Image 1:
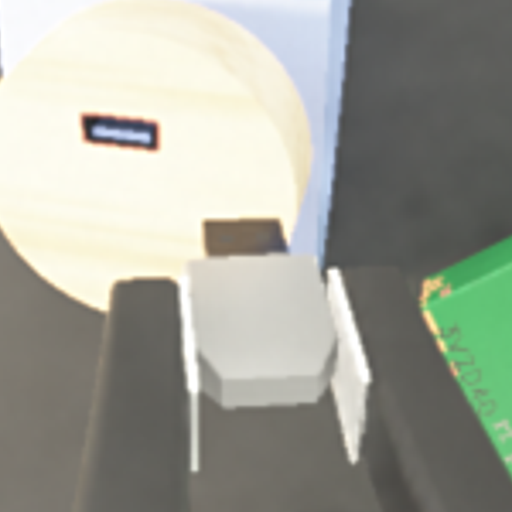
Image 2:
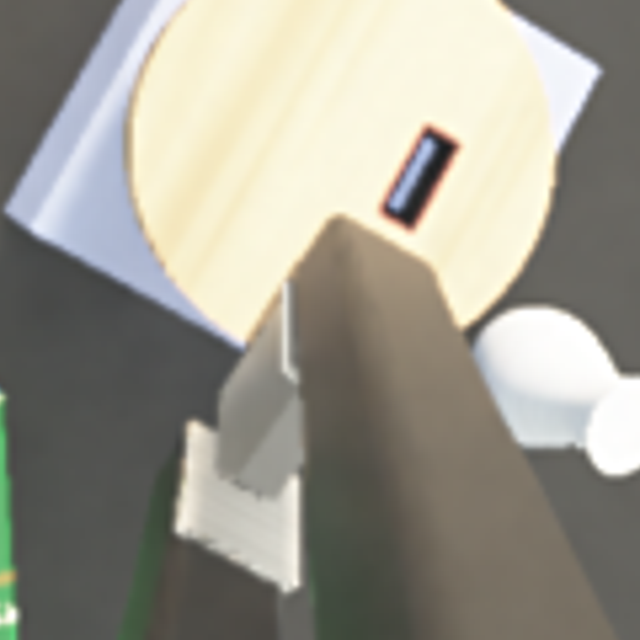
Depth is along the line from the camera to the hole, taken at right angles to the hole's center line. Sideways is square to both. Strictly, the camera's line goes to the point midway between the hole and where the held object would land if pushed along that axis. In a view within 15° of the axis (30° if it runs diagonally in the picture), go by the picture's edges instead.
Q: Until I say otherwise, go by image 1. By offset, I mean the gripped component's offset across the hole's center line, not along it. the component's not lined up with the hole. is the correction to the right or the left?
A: to the left
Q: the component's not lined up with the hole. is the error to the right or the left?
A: to the right
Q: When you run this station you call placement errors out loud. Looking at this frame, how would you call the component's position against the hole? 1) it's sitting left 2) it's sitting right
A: 2
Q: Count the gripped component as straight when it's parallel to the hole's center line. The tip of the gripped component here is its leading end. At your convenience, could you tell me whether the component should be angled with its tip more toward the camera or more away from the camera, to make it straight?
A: Toward
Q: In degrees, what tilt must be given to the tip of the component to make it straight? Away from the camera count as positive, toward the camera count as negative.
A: -8°
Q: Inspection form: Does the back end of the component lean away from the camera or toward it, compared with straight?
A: The back end leans 8° toward the camera.
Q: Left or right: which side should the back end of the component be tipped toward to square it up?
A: Left
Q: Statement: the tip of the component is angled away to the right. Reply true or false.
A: false
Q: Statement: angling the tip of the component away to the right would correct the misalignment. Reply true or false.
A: true
